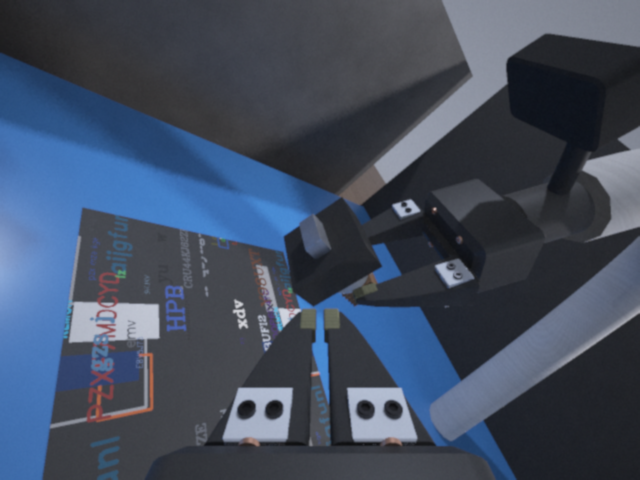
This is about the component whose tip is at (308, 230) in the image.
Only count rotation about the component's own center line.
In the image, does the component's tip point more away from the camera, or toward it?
Toward

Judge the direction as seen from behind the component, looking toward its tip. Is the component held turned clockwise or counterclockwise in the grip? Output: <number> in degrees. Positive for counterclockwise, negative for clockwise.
0
